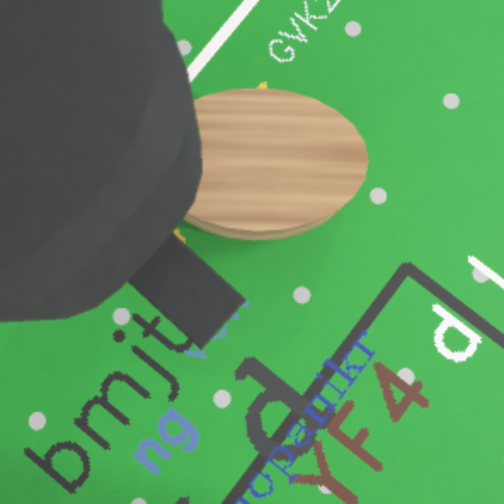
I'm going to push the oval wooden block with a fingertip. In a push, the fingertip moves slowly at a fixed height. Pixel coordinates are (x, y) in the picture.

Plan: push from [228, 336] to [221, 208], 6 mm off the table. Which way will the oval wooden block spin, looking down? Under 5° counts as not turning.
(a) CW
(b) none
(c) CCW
a

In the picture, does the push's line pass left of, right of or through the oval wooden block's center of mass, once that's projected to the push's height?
Left of it

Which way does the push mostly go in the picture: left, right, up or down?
up
